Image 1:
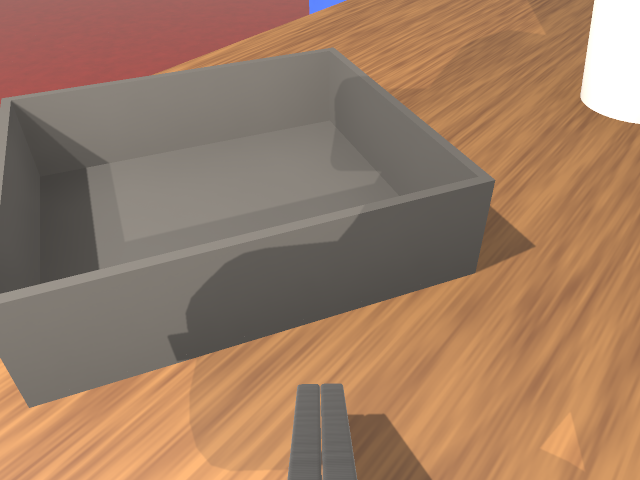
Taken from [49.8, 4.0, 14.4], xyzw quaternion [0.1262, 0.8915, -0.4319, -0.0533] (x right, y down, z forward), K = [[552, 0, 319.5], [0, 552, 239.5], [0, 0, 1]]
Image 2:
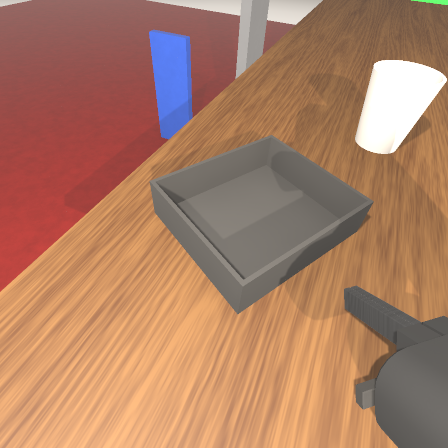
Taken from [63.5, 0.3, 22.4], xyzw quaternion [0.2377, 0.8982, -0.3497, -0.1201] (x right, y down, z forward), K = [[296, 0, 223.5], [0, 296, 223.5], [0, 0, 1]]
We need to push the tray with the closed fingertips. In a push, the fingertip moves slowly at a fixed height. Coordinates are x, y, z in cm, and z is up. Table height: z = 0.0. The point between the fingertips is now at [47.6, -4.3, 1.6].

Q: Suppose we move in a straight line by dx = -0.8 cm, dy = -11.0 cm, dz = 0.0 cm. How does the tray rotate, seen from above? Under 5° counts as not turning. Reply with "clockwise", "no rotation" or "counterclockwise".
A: counterclockwise

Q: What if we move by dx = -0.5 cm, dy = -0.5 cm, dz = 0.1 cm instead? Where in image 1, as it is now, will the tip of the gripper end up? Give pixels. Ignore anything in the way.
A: [331, 394]

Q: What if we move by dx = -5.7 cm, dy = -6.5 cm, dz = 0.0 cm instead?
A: [419, 234]

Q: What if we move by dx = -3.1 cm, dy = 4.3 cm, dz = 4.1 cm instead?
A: [555, 440]

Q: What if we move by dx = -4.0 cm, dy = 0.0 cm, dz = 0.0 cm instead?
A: [459, 381]

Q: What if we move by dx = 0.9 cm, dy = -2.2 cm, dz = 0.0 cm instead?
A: [269, 362]
